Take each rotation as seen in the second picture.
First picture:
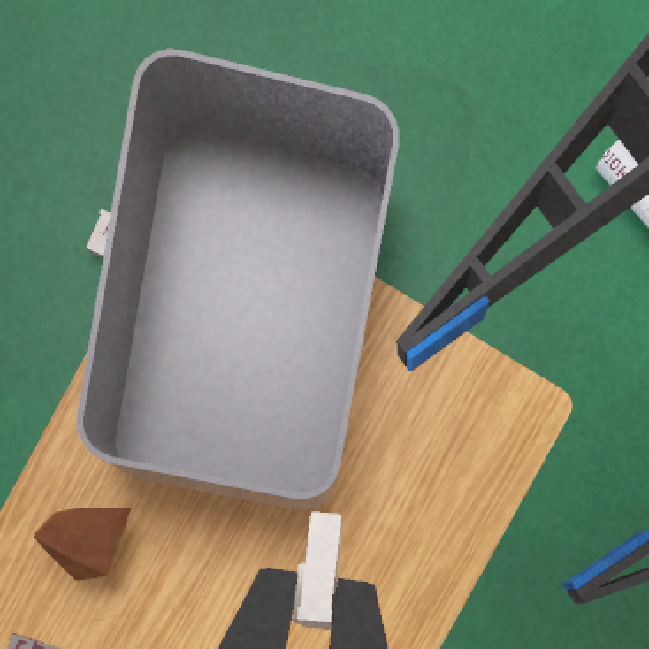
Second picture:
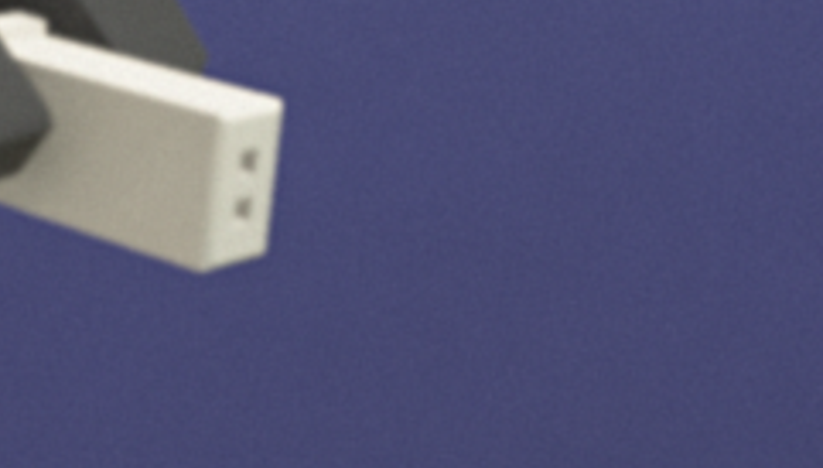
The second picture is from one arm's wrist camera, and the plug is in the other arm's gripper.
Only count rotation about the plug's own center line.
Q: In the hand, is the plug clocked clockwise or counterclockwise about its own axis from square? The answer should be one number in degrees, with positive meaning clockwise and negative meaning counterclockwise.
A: 5.3

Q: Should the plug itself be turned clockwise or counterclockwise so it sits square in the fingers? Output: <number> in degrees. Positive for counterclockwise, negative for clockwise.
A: 5.3
